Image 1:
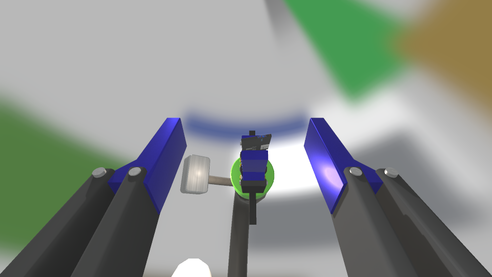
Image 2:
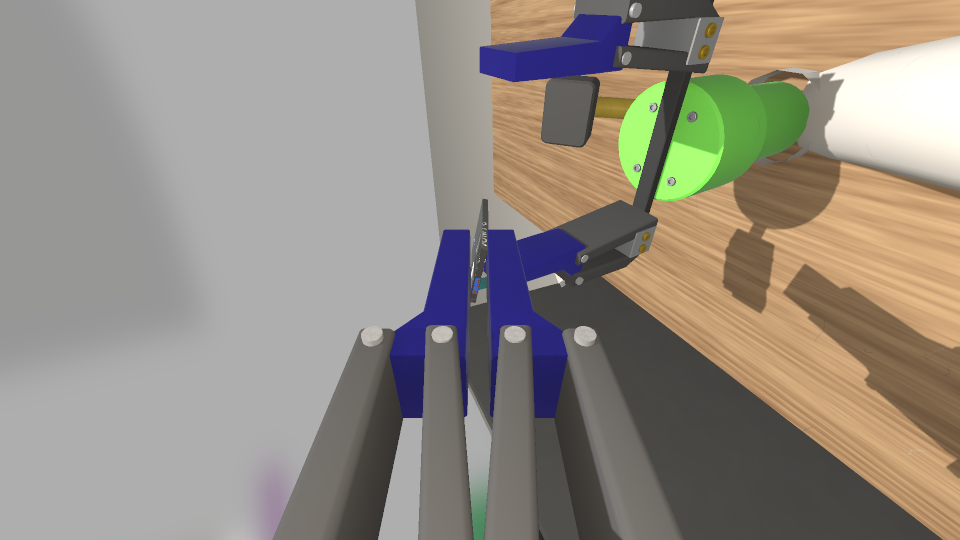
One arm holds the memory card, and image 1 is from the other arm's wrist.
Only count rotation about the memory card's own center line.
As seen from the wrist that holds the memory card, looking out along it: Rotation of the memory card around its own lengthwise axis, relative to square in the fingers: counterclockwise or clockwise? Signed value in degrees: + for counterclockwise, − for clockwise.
-10

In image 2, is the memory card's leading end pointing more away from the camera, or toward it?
Away

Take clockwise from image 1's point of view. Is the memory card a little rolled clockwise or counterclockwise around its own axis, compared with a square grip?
Counterclockwise
